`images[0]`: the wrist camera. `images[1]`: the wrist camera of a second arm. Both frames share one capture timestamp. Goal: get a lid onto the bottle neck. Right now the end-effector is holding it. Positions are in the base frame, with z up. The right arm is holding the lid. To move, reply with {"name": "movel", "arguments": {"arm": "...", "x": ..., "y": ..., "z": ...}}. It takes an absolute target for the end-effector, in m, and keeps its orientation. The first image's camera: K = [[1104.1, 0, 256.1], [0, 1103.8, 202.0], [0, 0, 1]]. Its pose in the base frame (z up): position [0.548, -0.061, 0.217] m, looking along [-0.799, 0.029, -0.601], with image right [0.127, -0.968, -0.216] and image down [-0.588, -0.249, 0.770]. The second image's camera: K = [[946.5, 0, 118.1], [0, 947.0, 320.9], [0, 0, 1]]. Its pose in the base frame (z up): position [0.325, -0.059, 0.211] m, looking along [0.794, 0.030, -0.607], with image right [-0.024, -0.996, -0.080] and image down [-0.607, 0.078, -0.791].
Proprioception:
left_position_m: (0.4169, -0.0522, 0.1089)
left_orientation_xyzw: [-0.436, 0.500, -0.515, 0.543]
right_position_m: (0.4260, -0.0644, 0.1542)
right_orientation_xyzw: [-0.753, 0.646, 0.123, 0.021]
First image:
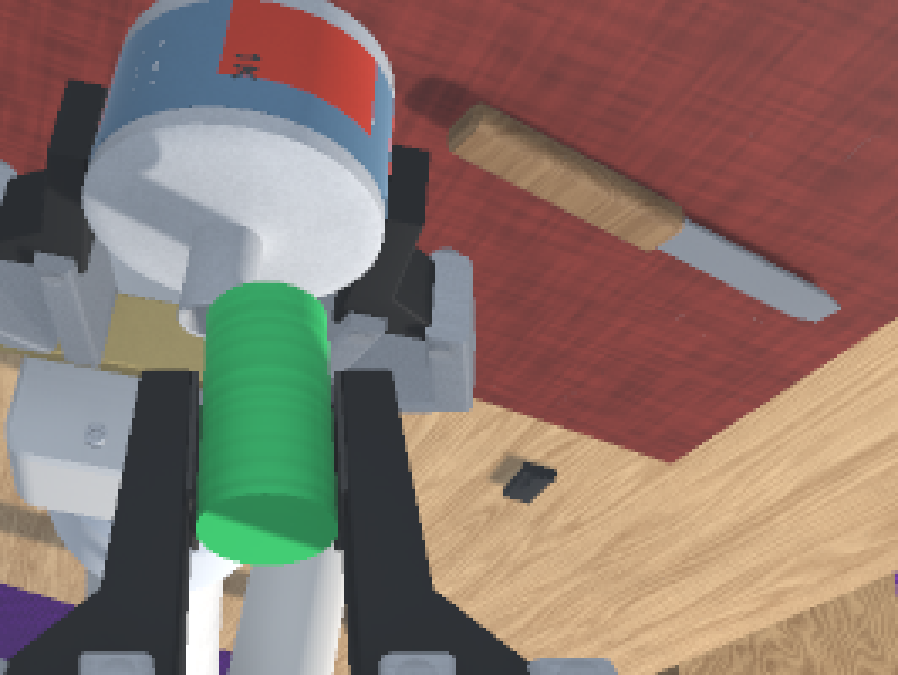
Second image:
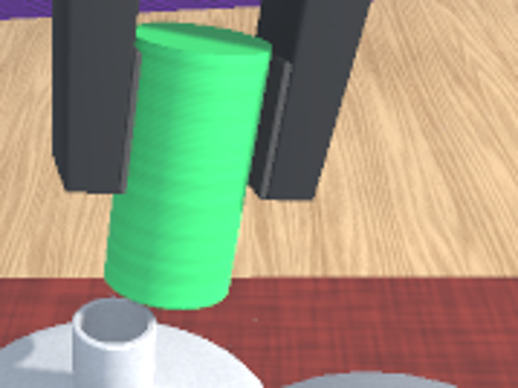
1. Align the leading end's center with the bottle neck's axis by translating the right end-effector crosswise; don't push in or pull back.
{"name": "movel", "arguments": {"arm": "right", "x": 0.4199, "y": -0.0577, "z": 0.1547}}

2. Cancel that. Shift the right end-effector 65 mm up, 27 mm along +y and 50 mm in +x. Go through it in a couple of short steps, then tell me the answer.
Now at (0.4260, -0.0644, 0.1542)
Move by (0.0500, 0.0270, 0.0650)
x: 0.4260 + 0.0500 = 0.4760
y: -0.0644 + 0.0270 = -0.0374
z: 0.1542 + 0.0650 = 0.2192
=> {"name": "movel", "arguments": {"arm": "right", "x": 0.4760, "y": -0.0374, "z": 0.2192}}
